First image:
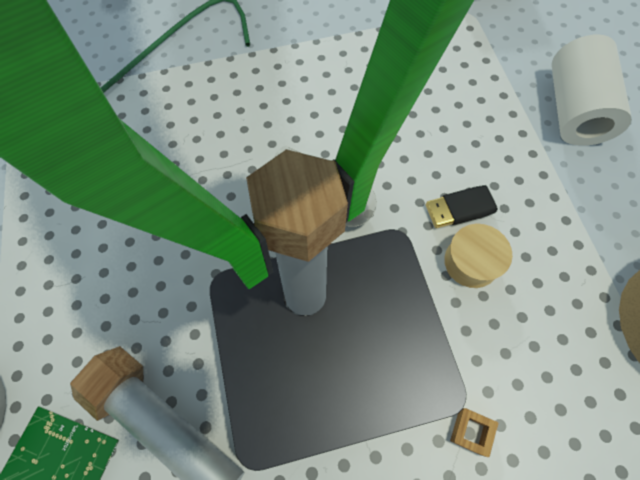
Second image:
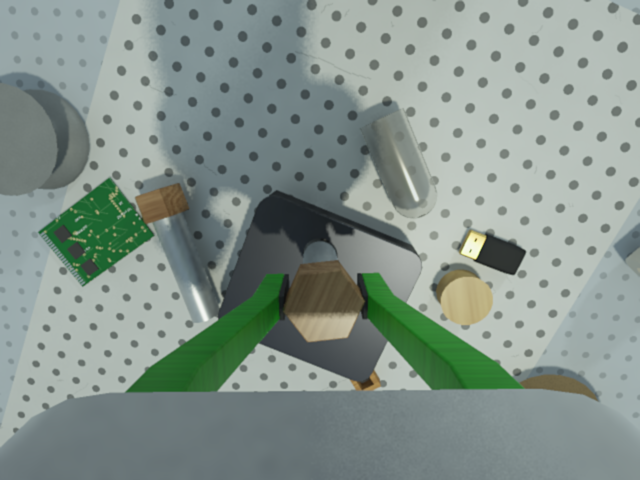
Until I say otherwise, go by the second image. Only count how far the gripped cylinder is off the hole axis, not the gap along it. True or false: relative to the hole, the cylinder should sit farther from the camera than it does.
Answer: False

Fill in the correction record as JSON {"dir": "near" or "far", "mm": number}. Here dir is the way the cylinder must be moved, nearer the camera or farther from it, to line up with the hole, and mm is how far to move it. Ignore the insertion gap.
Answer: {"dir": "near", "mm": 1}

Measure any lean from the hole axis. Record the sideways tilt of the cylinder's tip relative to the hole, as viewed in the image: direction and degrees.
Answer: Left, 4°

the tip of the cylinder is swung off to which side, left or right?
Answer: left

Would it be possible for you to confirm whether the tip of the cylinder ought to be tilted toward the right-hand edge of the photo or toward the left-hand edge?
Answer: It ought to be tilted toward the right-hand edge.

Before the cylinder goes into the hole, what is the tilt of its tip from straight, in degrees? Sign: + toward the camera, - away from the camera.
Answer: -4°

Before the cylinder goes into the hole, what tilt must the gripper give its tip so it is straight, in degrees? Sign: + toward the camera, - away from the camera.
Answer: +4°
